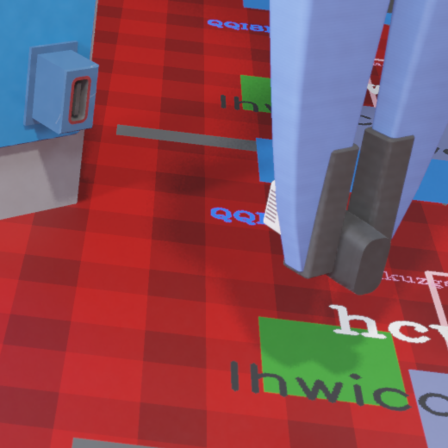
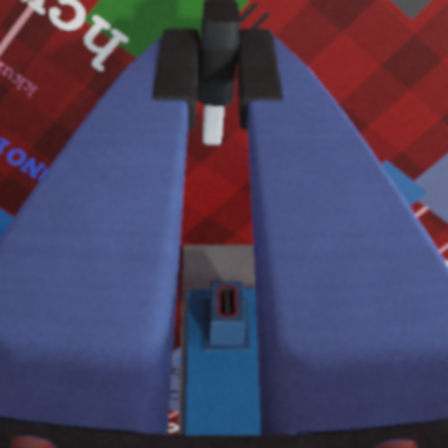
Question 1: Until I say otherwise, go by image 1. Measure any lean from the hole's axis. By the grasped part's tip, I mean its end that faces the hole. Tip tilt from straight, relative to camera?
2° away from the camera.
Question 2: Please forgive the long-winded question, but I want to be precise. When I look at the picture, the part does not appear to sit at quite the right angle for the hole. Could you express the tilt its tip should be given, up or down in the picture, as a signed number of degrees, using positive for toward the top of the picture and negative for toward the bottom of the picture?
-3°
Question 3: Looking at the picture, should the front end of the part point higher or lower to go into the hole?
lower
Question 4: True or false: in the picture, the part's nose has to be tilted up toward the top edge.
False
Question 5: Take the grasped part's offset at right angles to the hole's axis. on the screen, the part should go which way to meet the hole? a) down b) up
a
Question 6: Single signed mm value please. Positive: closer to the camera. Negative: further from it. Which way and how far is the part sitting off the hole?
-5.3
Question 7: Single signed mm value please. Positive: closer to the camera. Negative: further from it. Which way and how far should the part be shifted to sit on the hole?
5.3
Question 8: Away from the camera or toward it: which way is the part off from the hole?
away
